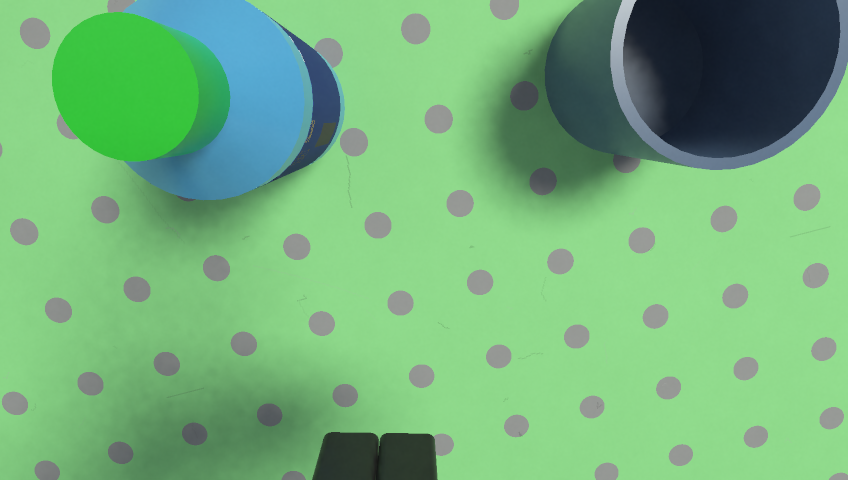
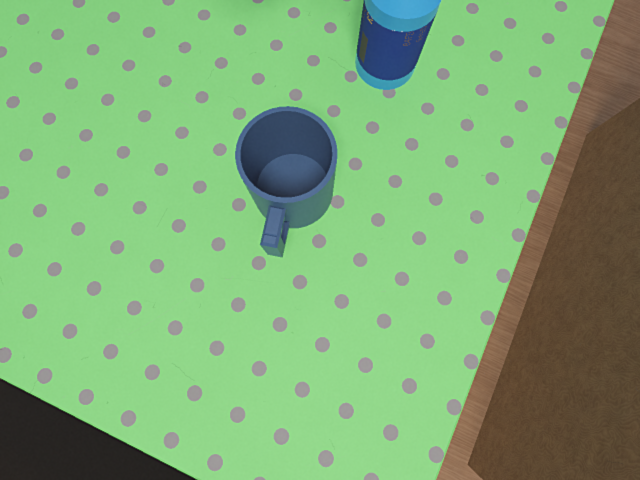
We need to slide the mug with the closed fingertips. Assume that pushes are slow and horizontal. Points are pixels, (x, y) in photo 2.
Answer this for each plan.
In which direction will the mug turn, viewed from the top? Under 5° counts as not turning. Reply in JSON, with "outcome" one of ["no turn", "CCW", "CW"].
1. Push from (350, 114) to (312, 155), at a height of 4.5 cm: {"outcome": "no turn"}
